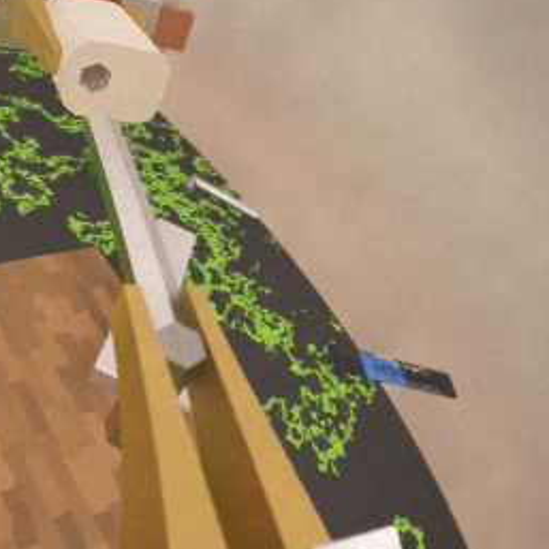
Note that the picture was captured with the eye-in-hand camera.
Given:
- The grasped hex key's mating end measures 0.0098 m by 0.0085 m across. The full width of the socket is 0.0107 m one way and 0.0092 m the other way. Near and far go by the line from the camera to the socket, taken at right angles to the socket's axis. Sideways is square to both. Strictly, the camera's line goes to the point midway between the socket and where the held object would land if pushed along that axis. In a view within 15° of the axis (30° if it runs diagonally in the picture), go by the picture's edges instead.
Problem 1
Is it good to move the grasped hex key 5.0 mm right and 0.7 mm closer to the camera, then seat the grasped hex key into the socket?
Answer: No. Tilt the grasped hex key's back end 2.4 degrees right, pivoting on its tip. Turn it 3.2 degrees clockwise, as seen from its back end. Then make that move, and push it straight in.
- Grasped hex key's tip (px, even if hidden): (100, 126)
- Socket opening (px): (95, 78)
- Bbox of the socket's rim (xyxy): [79, 63, 111, 92]
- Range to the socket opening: 17.1 cm
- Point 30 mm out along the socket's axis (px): (120, 127)
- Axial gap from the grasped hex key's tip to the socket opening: 24.7 mm
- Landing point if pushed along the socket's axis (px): (81, 86)
